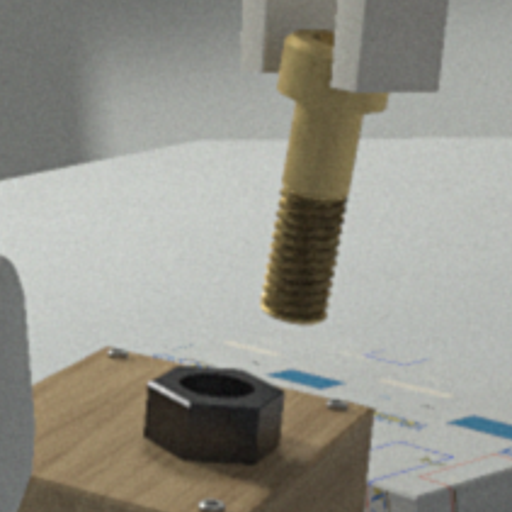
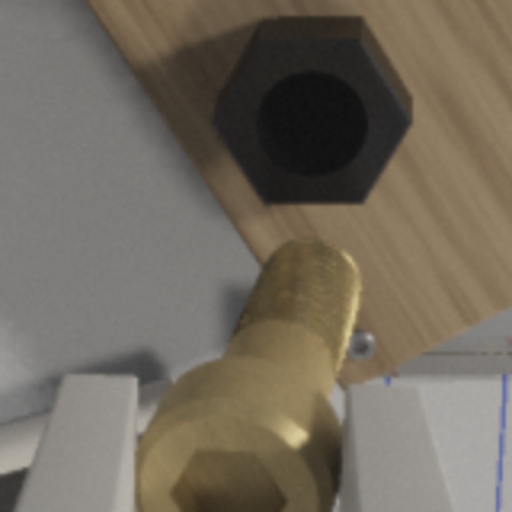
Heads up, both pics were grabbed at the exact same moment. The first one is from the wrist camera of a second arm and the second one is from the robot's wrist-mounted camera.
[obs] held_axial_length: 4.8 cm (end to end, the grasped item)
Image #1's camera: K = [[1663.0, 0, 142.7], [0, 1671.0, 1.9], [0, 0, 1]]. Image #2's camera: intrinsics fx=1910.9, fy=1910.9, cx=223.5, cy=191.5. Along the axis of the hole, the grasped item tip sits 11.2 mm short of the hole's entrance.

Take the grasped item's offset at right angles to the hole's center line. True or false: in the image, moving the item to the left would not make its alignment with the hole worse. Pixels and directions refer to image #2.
True

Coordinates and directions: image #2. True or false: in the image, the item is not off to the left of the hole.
True

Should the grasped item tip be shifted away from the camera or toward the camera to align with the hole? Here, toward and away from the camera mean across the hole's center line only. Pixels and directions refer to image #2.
toward

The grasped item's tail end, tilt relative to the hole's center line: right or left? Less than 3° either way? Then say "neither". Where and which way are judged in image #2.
left

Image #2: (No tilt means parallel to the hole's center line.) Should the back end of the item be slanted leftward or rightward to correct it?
It should be slanted rightward.
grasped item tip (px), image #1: (292, 312)
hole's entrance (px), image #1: (216, 385)
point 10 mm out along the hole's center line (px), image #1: (222, 326)
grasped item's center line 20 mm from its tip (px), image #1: (312, 201)
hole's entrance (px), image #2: (311, 124)
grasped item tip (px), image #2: (311, 284)
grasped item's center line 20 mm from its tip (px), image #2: (281, 361)
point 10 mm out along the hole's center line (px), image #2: (309, 154)
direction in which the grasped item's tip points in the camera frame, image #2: [0.20, -0.35, 0.92]
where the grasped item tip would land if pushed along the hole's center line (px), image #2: (314, 246)
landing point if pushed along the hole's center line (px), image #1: (286, 375)
